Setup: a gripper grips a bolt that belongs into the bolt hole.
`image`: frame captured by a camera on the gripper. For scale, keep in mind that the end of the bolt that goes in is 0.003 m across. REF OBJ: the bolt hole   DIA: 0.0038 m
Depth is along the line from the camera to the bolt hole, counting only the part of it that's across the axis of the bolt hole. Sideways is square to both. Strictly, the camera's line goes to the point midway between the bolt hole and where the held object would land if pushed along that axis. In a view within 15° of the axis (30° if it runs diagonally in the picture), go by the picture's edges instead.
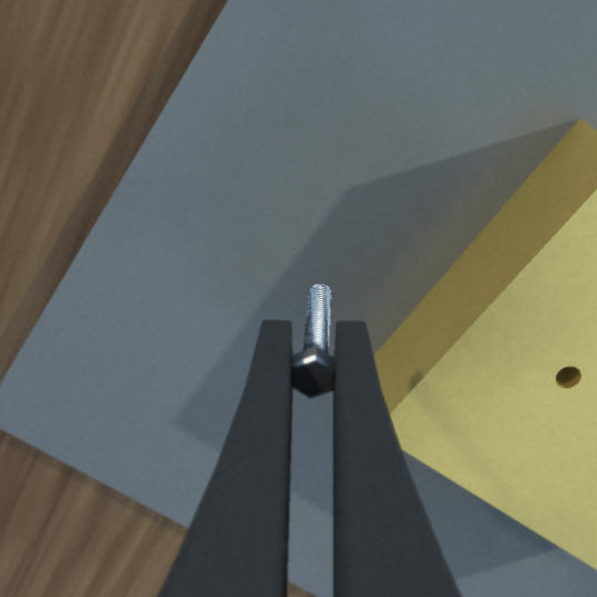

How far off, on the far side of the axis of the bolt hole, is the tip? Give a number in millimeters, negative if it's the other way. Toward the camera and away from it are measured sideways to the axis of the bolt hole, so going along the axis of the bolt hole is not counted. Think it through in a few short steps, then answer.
Tip at [320, 293], bolt hole at [568, 377]
Gap along the axis ≈ 8.4 mm
Pushed straight in, it lands at [320, 269]
Its miss has a component of 179.3 px closer to the camera
Scale that way ≈ 6.1 px/mm
Offset = 179.3 / 6.1 = 29.4 mm
=> -29.4
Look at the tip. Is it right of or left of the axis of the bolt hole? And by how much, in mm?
left, 28.8 mm
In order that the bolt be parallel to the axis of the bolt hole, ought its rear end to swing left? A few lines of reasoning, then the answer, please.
Tip at [320, 293]
20 mm back along its center line: [313, 367]
If it were straight, that would be at [320, 369]
The difference has a component of 5.7 px left
At about 9.09 px/mm, that's 5.7 / 9.09 = 0.6 mm
Its rear end leans asin(0.6 / 20) = 2° that way, so its tip points right
=> no
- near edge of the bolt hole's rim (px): [565, 367]
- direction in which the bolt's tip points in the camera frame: [0.06, -0.50, 0.87]
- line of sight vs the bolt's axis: 24 degrees
